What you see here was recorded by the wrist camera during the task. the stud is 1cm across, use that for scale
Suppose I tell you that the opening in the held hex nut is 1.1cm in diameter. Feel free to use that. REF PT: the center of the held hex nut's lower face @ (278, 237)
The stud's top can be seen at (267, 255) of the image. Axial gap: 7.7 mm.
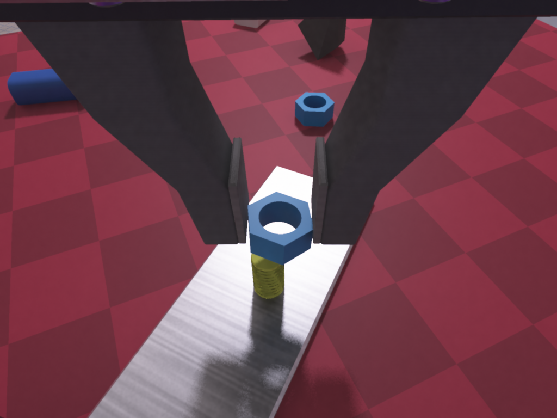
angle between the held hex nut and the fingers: 7 degrees
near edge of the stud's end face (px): (267, 269)
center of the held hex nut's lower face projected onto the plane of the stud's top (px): (279, 254)
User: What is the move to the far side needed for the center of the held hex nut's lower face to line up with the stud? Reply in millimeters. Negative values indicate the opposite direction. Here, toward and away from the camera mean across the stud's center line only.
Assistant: 0
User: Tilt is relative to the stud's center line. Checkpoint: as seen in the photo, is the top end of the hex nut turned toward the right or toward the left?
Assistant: right
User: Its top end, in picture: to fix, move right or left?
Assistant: left
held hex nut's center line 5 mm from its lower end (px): (279, 225)
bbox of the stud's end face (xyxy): [250, 242, 284, 269]
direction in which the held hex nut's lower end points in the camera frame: [-0.04, 0.67, 0.74]
